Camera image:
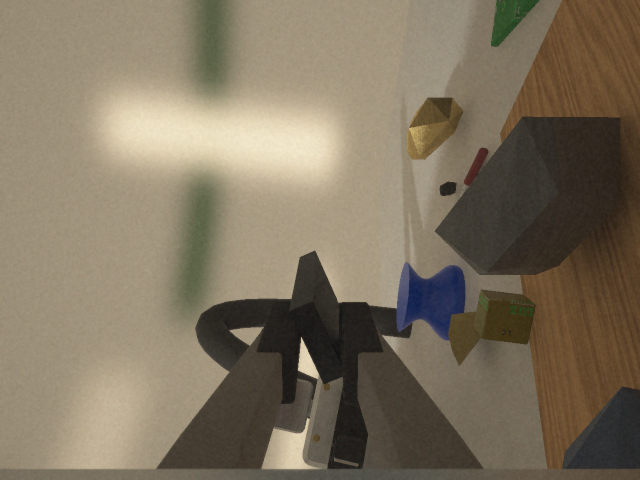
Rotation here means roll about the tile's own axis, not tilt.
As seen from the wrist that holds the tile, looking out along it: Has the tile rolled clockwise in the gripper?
no
